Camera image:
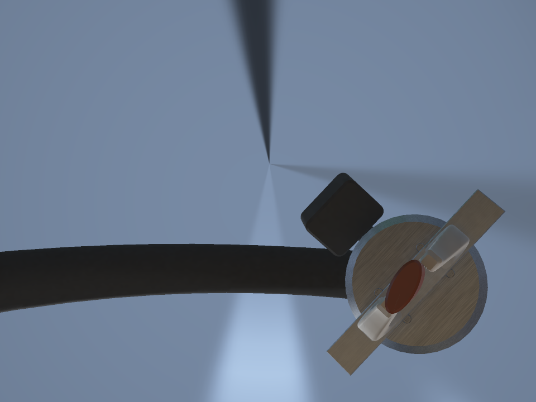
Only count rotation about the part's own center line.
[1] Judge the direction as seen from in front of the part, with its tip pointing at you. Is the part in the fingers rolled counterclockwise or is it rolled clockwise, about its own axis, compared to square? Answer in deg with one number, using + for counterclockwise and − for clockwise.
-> 14
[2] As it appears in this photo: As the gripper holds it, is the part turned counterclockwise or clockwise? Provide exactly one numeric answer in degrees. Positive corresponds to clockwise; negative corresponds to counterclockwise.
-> -14
